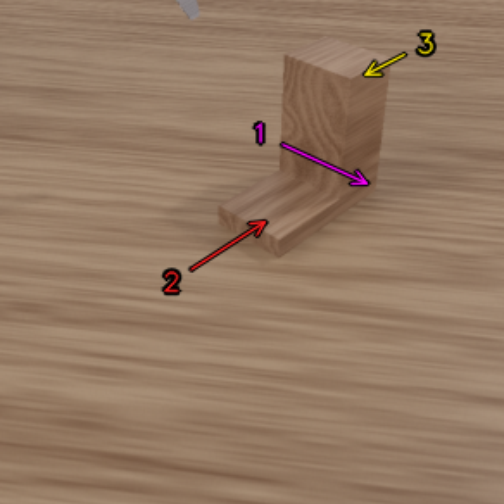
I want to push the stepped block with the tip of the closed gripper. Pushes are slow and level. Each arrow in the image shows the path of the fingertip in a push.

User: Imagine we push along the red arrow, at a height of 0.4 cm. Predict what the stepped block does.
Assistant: It slides along with almost no turn.
